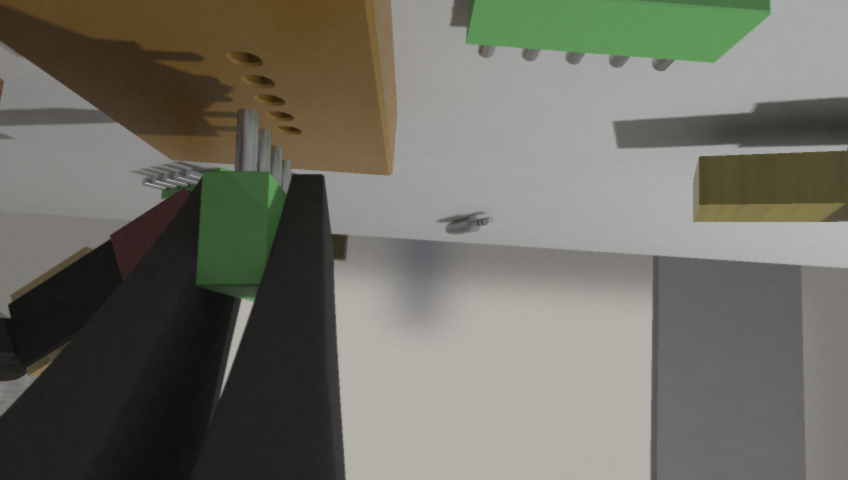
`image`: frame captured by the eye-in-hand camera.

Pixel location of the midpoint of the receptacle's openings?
(269, 100)

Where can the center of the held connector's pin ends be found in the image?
(273, 148)

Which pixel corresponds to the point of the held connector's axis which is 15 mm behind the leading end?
(269, 233)

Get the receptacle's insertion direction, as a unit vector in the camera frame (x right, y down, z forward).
[0.07, -0.99, 0.14]

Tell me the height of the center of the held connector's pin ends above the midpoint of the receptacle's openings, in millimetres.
8.8 mm

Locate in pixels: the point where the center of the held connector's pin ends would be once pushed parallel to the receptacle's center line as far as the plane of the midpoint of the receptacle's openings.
(278, 99)

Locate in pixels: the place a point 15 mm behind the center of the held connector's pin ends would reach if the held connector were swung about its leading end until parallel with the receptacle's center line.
(264, 233)

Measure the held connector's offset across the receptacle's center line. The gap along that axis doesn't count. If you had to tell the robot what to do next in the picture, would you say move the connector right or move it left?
I'd say move it left.

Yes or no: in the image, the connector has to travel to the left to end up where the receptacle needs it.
Yes

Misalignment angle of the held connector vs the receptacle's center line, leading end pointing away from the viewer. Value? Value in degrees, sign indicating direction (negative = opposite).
3

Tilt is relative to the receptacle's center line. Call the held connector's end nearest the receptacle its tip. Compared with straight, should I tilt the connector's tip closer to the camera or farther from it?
Closer to the camera.

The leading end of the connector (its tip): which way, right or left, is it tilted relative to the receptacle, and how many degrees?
Left, 3°
